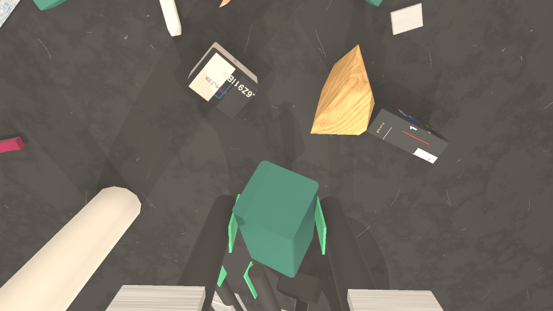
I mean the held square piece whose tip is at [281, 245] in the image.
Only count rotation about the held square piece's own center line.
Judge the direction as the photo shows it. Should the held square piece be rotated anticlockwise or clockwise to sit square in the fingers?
Anticlockwise
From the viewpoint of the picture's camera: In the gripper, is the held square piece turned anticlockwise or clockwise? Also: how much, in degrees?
Clockwise, 26°
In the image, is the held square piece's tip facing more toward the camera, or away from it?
Away
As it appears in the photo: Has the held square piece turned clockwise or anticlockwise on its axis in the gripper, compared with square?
Clockwise
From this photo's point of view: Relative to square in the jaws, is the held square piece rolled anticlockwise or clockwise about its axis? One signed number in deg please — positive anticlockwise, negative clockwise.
-26
